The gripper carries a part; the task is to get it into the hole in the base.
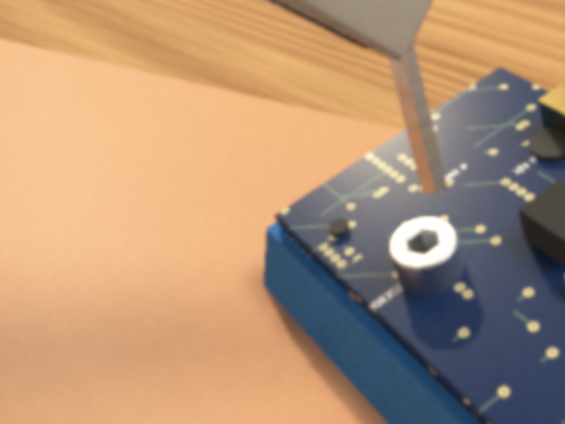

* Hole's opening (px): (422, 241)
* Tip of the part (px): (434, 187)
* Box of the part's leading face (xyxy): [421, 180, 447, 195]
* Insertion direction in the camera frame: [0.27, 0.76, 0.59]
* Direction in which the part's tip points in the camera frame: [0.25, 0.86, 0.44]
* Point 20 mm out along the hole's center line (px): (391, 138)
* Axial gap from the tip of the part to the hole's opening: 11.0 mm
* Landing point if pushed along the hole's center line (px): (449, 242)

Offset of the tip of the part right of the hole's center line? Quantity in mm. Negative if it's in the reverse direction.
3.8

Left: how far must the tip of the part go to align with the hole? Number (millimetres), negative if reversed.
3.8

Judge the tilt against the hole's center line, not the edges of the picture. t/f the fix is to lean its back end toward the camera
true

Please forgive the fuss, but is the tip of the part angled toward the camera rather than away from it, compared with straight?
Yes

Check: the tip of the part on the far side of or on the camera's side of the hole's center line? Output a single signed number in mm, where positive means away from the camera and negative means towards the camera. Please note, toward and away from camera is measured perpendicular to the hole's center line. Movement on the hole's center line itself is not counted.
-1.8

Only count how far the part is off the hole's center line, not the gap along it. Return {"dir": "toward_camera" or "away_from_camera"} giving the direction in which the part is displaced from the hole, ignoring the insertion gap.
{"dir": "toward_camera"}
